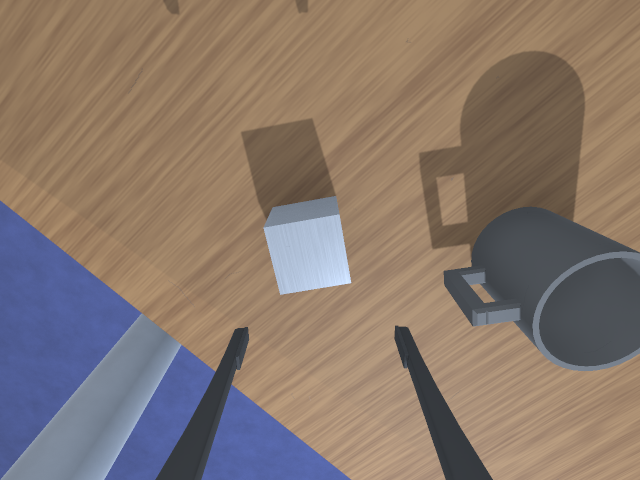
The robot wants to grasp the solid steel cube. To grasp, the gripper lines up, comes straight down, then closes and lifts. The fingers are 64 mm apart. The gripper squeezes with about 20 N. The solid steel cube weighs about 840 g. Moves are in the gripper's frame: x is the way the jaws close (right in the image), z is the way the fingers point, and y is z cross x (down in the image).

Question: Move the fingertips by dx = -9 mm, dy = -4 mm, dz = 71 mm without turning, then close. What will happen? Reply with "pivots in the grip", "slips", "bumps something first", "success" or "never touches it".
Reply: never touches it
